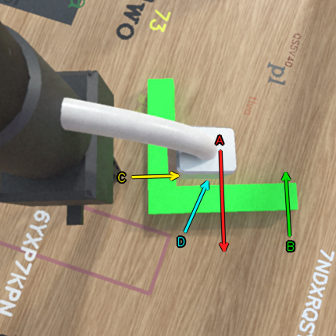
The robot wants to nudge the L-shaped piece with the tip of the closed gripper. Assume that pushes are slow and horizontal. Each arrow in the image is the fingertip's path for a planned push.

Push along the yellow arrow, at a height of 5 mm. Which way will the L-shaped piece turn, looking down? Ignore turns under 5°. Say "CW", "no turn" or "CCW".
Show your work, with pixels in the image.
The push goes from (132, 177) to (177, 175).
In the image, it goes mostly right.
The center of mass is at (195, 170).
The push's line passes through the center of mass.
Pushing right, through the center of mass, slides it with almost no turn.
Answer: no turn
